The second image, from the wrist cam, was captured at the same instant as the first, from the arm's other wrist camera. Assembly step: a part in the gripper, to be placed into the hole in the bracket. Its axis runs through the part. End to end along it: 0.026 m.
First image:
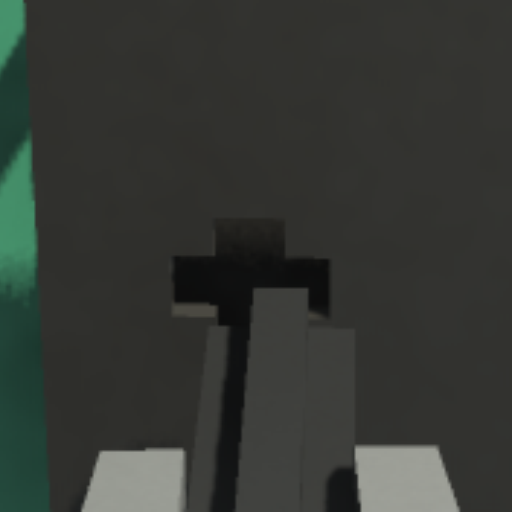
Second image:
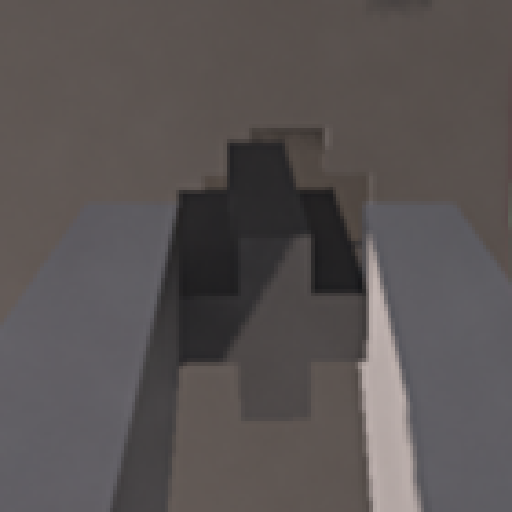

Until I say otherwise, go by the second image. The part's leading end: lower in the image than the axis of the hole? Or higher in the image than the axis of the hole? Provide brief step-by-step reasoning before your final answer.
Leading end at (255, 216), hole at (288, 210)
Gap along the axis ≈ 6.2 mm
Pushed straight in, it lands at (251, 195)
Its miss has a component of 15.9 px up in the image
Scale that way ≈ 12.91 px/mm
Offset = 15.9 / 12.91 = 1.2 mm
So: Higher
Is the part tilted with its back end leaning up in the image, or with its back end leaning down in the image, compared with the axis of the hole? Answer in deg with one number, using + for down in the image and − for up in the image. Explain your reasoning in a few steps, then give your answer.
Leading end at (255, 216)
20 mm back along its center line: (269, 297)
If it were straight, that would be at (269, 297)
The difference has a component of 0.0 px up in the image
At about 15.56 px/mm, that's 0.0 / 15.56 = 0.0 mm
Its back end leans asin(0.0 / 20) = 0° that way
So: 0
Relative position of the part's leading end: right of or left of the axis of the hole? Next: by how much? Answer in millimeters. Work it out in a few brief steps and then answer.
Leading end at (255, 216), hole at (288, 210)
Gap along the axis ≈ 6.2 mm
Pushed straight in, it lands at (251, 195)
Its miss has a component of 36.3 px left
Scale that way ≈ 13.29 px/mm
Offset = 36.3 / 13.29 = 2.7 mm
So: 2.7 mm left
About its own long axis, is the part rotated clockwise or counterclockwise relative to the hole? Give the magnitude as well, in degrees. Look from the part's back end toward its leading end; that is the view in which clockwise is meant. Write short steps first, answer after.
Across its leading end, its midline runs from (177, 217) to (332, 215)
Matched to the hole, that would run from (177, 217) to (332, 215)
So it's rolled about 0°
So: 0 degrees
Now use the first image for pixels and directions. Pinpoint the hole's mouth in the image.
(250, 287)
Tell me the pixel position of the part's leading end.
(281, 349)
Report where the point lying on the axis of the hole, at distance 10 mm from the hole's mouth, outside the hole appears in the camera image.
(243, 366)
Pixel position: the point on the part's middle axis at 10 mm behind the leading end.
(276, 437)
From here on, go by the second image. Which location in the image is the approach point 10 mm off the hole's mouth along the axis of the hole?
(296, 246)
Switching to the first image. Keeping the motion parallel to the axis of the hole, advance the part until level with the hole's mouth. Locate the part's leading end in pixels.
(284, 301)
